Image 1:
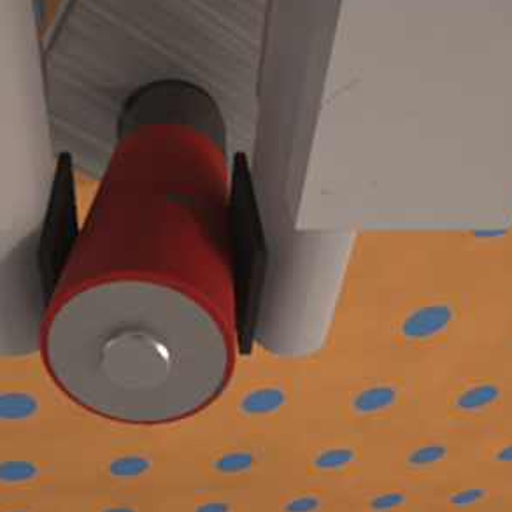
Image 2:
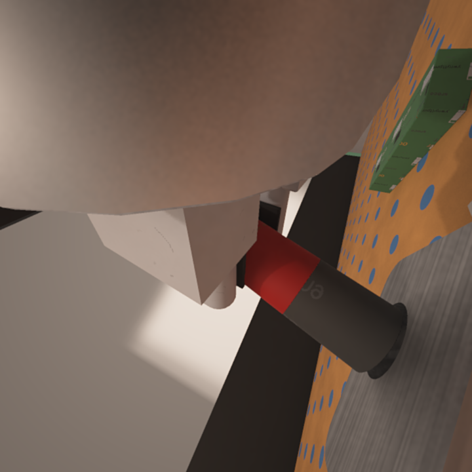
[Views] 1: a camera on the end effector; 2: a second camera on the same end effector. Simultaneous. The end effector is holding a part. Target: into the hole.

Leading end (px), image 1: (175, 135)
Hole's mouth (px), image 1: (169, 129)
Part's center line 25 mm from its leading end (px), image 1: (166, 183)
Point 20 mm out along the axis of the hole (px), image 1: (172, 179)
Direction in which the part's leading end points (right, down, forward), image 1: [0.09, -0.50, 0.86]
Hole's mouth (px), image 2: (384, 338)
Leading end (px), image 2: (376, 339)
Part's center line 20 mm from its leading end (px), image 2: (313, 294)
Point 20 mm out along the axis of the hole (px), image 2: (314, 303)
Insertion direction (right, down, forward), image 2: [0.84, 0.39, -0.37]
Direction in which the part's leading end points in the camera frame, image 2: [0.77, 0.54, -0.33]
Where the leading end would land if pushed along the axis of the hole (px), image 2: (383, 343)
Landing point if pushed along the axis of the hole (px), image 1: (174, 131)
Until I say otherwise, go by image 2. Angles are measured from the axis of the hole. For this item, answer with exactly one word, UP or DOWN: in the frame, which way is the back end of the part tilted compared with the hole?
UP
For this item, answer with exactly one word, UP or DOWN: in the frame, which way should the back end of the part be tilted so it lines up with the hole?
DOWN
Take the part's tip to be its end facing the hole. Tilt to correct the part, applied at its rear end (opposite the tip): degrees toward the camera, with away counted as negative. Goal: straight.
-3°
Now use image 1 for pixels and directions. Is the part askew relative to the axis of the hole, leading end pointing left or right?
Right
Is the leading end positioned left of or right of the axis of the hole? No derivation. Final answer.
Right
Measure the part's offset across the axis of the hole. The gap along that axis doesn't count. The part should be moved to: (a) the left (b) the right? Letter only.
a
